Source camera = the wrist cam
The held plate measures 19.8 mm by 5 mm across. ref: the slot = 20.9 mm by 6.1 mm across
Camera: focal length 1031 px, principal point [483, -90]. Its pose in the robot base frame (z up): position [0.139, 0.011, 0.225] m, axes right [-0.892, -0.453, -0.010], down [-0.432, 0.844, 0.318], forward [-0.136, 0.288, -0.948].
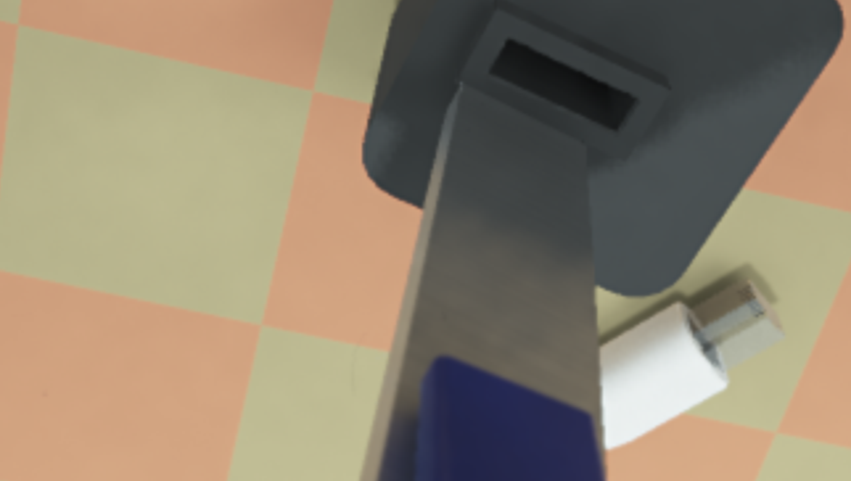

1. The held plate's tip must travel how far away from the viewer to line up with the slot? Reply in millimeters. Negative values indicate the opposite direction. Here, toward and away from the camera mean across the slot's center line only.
-4.7
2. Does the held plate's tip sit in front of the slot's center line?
no
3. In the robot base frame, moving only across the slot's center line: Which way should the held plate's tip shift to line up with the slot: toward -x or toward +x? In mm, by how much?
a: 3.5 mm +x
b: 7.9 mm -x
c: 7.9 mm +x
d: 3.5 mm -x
d
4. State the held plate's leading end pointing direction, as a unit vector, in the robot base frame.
[-0.09, 0.05, -0.99]
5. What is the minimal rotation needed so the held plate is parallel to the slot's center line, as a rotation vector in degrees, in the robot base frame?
[-3, -5, 0]
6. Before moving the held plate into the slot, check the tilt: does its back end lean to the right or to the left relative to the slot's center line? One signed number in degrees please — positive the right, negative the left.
-3
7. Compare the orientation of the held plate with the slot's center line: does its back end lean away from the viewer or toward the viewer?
toward
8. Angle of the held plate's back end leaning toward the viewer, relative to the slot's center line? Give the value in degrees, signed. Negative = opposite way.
5
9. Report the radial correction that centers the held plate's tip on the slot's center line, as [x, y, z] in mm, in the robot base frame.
[-3.5, -7.8, 0.0]
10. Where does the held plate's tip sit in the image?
[516, 127]
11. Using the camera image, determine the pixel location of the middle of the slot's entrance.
[563, 87]
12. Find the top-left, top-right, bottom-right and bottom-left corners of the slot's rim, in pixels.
[507, 39], [637, 100], [616, 133], [488, 74]
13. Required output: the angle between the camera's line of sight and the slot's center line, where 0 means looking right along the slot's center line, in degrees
29 degrees
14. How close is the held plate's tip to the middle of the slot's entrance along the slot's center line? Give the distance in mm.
2.0 mm
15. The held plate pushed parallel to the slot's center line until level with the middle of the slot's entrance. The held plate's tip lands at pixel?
[515, 120]
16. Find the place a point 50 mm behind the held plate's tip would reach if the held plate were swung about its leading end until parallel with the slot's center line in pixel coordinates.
[526, 395]
